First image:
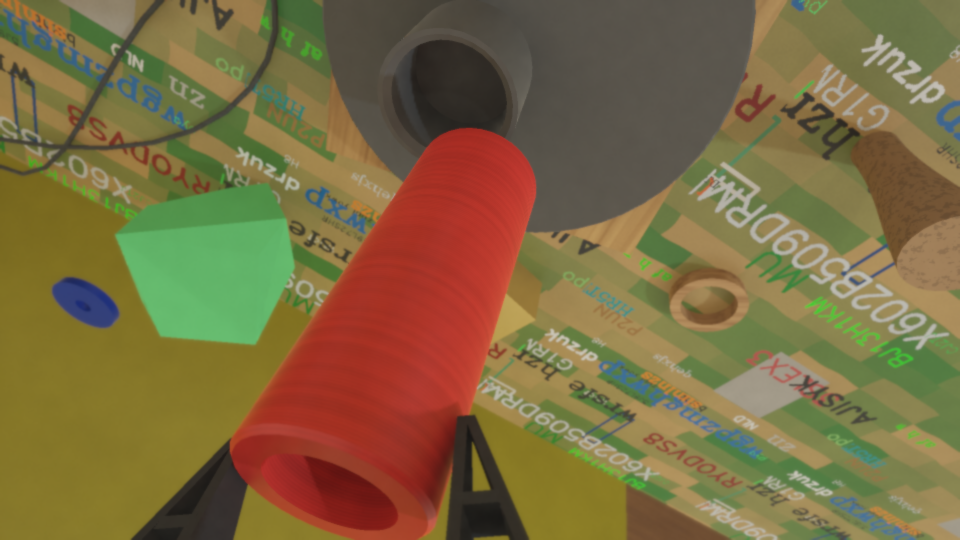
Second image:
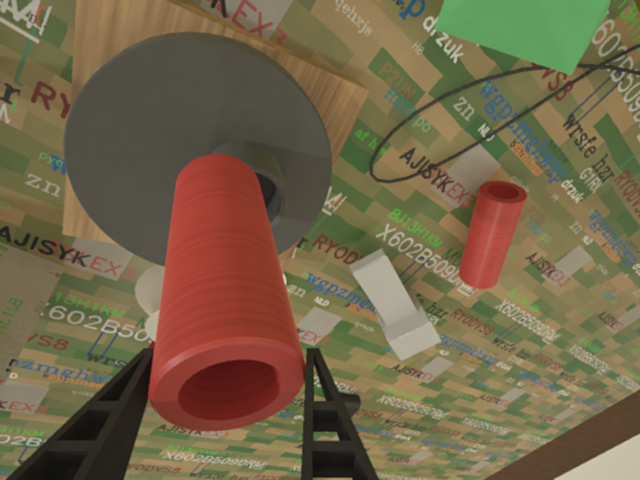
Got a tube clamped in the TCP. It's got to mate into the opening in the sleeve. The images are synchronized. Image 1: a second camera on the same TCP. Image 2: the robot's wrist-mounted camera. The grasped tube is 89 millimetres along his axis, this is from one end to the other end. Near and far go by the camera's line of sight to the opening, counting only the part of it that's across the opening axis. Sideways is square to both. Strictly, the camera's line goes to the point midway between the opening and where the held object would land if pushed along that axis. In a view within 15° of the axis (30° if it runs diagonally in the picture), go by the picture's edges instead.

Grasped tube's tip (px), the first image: (476, 184)
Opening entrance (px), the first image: (446, 104)
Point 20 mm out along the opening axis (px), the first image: (426, 136)
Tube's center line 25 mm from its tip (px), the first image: (450, 239)
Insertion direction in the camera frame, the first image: [0.21, -0.63, 0.75]
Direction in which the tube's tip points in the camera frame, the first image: [0.24, -0.64, 0.73]
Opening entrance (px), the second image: (245, 205)
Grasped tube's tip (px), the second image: (219, 192)
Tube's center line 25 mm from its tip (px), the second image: (221, 226)
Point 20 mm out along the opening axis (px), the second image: (248, 229)
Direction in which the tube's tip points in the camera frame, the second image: [-0.25, -0.58, 0.78]
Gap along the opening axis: 15.6 mm
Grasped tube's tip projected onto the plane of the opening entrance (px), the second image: (219, 175)
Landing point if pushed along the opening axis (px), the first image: (487, 157)
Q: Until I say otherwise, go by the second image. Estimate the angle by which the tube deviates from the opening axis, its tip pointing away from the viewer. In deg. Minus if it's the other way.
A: 1
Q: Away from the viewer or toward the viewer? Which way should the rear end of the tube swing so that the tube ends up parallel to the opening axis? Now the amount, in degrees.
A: 1 degree away
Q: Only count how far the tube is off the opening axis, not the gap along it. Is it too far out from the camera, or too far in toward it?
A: Too far in toward the camera, 15.7 mm.
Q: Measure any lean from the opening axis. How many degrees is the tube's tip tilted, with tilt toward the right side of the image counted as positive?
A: -2°
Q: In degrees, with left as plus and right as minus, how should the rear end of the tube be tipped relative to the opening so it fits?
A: +2°
